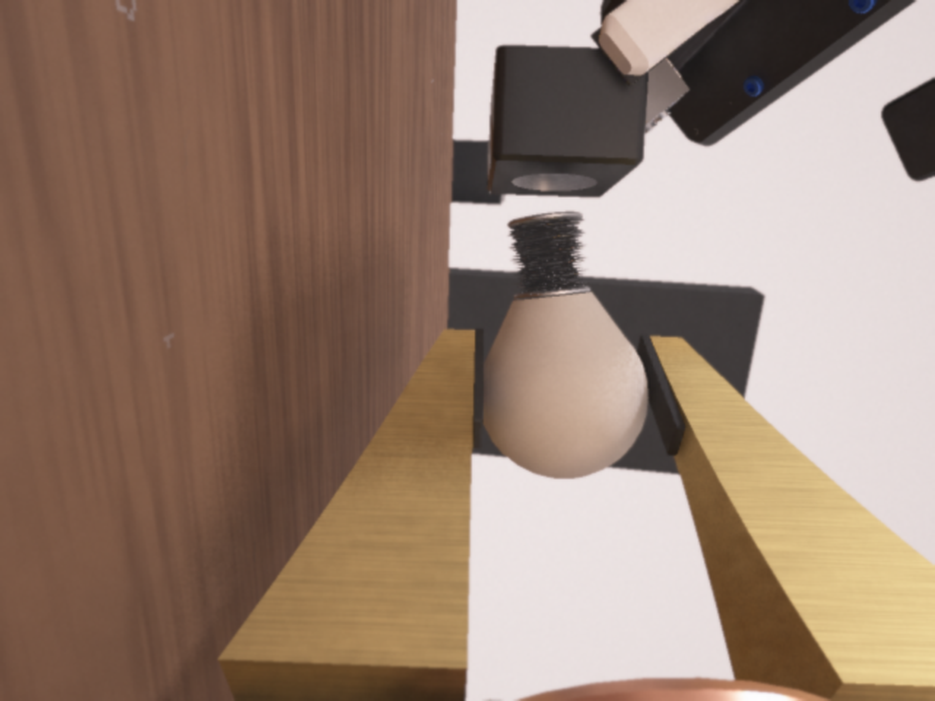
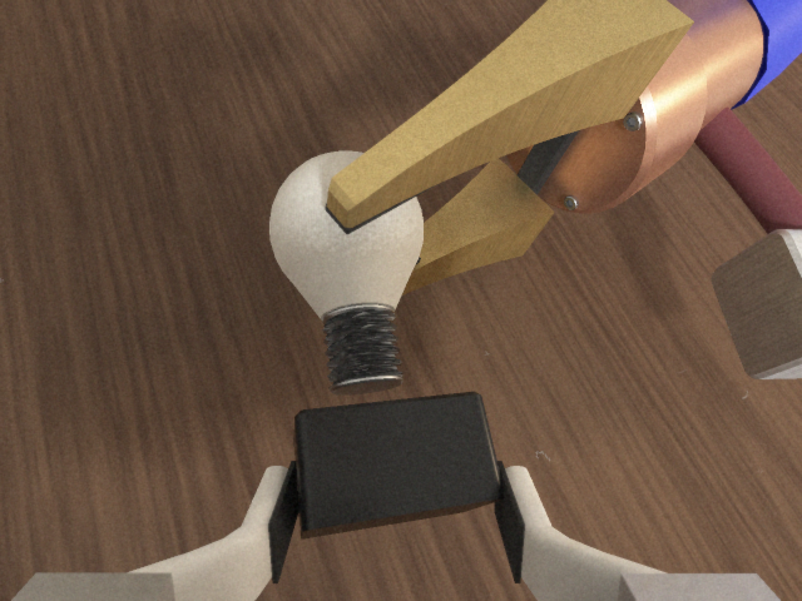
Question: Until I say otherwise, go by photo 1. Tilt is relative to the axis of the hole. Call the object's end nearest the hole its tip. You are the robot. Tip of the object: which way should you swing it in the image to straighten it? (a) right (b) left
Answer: a
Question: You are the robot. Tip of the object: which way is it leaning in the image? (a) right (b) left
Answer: b
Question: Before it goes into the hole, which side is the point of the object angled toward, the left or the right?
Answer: It's angled toward the left.
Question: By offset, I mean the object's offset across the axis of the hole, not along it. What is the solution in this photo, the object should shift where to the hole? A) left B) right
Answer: B
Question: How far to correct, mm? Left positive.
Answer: -1.7 mm
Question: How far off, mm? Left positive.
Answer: 1.7 mm
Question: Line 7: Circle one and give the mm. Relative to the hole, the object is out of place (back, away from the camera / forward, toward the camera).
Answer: Back, away from the camera, 0.6 mm
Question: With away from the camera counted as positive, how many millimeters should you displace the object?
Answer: -0.6 mm
